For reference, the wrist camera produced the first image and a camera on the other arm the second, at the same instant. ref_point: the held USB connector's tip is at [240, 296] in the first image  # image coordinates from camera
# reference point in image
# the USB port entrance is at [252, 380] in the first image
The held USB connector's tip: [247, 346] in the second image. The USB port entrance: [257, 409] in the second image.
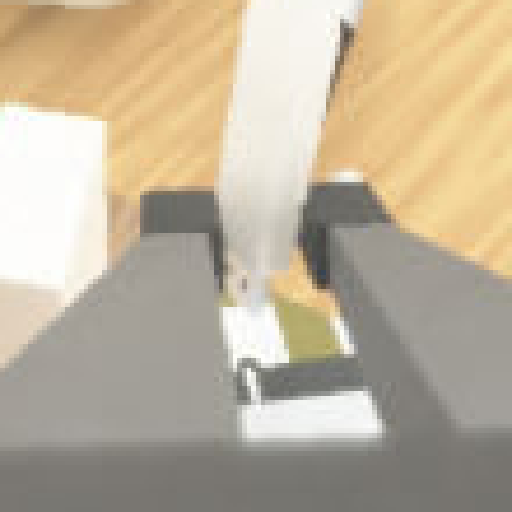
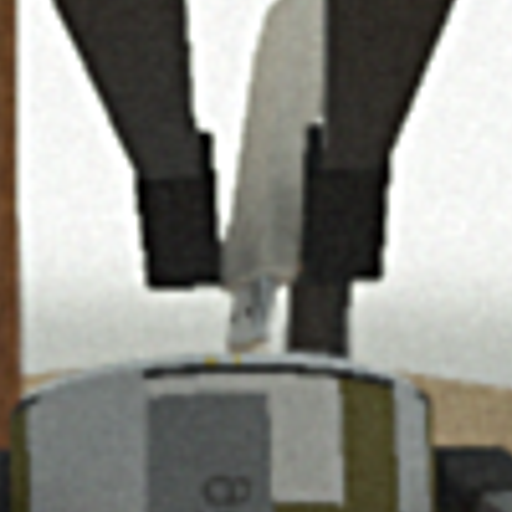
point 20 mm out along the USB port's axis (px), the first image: [251, 246]
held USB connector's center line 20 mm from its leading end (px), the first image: [267, 154]
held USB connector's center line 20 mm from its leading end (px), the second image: [271, 175]
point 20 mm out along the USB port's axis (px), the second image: [252, 227]
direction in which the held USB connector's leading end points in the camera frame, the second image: [-0.15, 0.97, -0.17]
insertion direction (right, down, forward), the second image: [0.01, 0.99, -0.17]
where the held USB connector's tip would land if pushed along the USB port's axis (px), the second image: [249, 421]
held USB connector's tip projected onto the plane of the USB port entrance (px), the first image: [241, 349]
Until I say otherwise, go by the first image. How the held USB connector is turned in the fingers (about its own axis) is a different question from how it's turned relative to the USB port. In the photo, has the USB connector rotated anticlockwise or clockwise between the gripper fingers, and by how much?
It has rotated 28° anticlockwise between the fingers.
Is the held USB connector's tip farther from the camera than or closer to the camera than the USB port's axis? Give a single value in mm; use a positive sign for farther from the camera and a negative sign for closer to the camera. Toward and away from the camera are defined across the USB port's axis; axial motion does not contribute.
6
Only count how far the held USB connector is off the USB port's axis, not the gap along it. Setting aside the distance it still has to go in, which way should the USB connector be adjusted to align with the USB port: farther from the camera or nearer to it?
Nearer
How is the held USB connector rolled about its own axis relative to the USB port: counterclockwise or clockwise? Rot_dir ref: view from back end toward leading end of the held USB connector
counterclockwise
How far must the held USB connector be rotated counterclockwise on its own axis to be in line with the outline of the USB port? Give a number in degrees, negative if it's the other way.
-21
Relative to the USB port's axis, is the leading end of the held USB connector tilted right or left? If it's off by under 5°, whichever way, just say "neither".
left
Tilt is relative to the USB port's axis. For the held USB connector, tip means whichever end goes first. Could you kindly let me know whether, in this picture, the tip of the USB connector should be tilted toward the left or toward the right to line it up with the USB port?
The tip should be tilted toward the right.
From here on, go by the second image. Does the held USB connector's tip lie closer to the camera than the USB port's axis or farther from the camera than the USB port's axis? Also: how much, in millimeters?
6 mm farther
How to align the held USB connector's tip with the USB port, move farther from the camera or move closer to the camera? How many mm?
6 mm closer
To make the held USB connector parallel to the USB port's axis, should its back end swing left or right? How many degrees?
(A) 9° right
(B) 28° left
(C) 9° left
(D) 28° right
C
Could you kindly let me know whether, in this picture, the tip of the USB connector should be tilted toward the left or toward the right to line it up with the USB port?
The tip should be tilted toward the right.
